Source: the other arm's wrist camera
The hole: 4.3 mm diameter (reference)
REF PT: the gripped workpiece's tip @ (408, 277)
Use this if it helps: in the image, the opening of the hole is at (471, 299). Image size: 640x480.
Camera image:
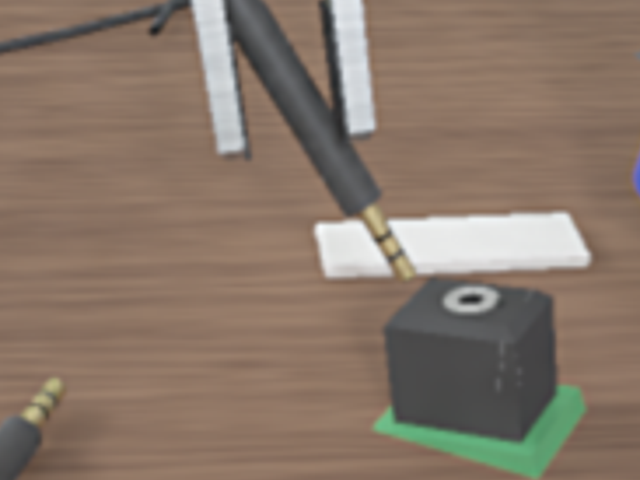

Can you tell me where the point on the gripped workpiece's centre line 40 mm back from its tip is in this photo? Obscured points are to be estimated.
(273, 59)

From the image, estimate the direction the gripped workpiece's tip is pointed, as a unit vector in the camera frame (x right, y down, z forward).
[0.52, 0.77, 0.37]

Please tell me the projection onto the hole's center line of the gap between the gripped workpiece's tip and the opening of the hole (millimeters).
3.4 mm

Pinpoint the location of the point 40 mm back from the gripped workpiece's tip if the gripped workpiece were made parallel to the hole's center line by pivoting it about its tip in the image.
(383, 27)

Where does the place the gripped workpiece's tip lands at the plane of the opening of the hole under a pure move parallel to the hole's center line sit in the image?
(410, 296)

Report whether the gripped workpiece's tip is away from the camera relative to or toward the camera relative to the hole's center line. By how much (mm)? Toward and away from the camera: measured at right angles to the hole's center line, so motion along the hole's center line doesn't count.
away, 3.0 mm

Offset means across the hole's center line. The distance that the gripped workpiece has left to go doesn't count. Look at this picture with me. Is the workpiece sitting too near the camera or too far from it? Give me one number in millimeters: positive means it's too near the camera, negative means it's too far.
-3.0 mm

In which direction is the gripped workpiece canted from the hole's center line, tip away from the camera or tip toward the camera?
toward

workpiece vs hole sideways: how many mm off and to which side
9.4 mm, left

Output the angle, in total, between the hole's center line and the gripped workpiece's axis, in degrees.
25°

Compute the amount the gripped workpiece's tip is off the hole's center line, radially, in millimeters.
9.9 mm
